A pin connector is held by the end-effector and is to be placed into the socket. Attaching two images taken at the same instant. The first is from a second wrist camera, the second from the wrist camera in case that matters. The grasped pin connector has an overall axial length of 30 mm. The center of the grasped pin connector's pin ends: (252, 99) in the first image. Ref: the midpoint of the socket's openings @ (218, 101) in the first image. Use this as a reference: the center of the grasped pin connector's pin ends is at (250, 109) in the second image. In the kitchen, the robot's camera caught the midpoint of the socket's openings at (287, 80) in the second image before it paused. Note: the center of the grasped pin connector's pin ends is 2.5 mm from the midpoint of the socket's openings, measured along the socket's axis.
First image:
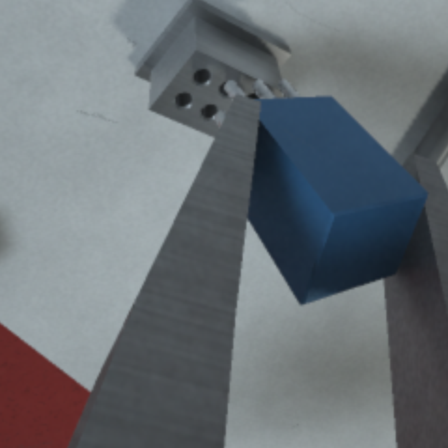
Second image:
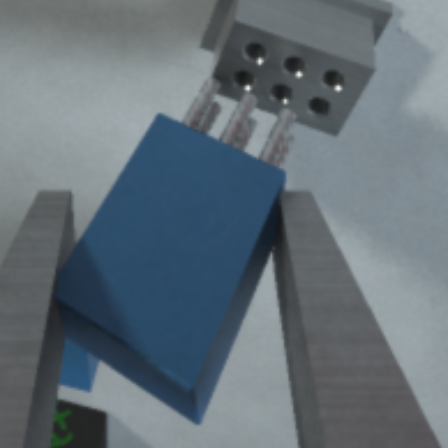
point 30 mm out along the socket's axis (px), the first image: (235, 287)
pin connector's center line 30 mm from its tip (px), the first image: (368, 244)
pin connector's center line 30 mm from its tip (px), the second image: (124, 356)
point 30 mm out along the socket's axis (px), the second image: (266, 327)
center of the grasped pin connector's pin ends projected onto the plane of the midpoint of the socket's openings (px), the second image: (252, 94)
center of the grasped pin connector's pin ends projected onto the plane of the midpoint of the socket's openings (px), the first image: (250, 89)
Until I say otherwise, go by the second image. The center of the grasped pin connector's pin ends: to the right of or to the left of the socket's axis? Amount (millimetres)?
left, 4 mm
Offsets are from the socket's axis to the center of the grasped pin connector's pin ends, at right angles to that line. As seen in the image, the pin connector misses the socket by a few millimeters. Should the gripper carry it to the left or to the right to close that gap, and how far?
To the right, 4 mm
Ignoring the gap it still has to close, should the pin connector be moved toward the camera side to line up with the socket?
Yes
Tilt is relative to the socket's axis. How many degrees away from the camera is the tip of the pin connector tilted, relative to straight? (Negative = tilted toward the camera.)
-11°
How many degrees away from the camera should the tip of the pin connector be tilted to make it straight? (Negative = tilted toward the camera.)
11°
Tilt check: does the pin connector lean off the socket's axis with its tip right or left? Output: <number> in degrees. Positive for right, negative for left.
+17
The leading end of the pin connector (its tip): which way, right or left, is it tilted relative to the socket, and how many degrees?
Right, 17°
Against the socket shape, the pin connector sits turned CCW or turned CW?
CCW
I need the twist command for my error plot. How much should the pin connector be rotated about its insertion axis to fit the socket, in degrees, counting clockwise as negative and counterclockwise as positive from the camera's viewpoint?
-16°
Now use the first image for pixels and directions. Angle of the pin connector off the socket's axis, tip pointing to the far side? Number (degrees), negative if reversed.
+1
